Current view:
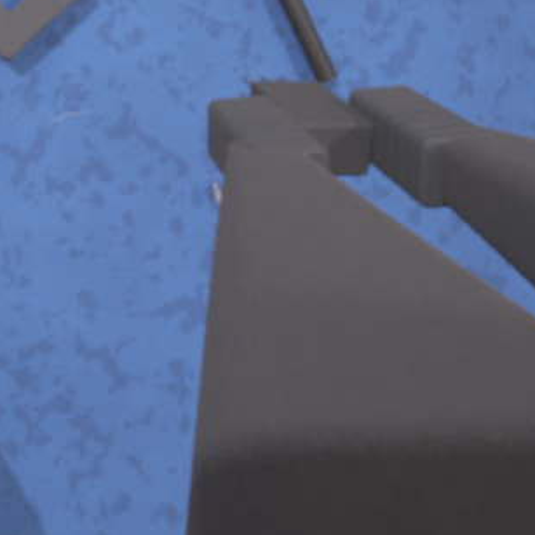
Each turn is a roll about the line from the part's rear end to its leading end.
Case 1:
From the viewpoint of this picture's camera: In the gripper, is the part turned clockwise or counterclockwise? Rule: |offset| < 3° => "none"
Clockwise
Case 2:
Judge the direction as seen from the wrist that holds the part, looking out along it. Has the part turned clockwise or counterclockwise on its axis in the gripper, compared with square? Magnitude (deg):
5° clockwise
